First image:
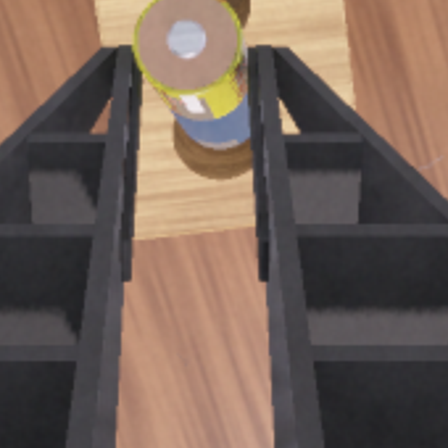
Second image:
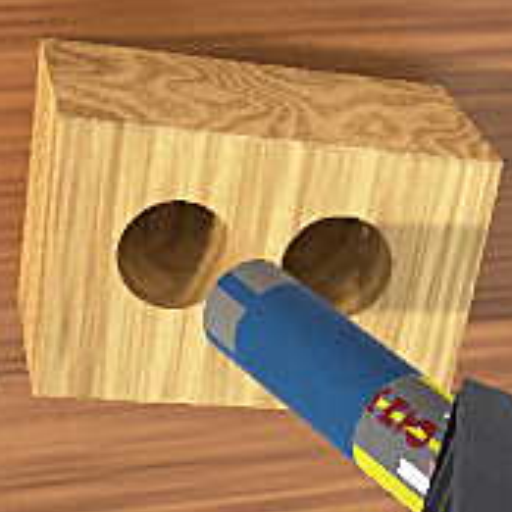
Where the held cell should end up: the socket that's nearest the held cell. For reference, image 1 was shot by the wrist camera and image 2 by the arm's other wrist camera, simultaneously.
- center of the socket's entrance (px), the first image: [219, 134]
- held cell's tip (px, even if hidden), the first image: [220, 106]
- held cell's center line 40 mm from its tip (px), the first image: [191, 48]
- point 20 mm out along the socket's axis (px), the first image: [216, 181]
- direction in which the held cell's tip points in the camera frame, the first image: [0.09, 0.16, 0.98]
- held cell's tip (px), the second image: [244, 304]
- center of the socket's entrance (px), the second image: [176, 255]
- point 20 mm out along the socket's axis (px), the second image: [205, 342]
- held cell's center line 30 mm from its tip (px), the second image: [423, 446]
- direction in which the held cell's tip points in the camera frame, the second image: [-0.62, -0.50, 0.61]
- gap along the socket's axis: 8.6 mm
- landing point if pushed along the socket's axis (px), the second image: [230, 269]
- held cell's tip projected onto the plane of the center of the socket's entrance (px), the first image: [221, 89]
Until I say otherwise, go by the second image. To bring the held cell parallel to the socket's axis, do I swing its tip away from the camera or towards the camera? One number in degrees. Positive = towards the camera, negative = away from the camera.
-11
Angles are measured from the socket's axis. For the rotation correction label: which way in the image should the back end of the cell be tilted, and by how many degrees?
Left, 21°
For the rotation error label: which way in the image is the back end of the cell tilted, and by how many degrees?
Right, 21°
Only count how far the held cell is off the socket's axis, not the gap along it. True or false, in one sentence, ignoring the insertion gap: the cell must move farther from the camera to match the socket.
False, it must not move farther from the camera.
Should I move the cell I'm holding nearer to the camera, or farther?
I should move it nearer.
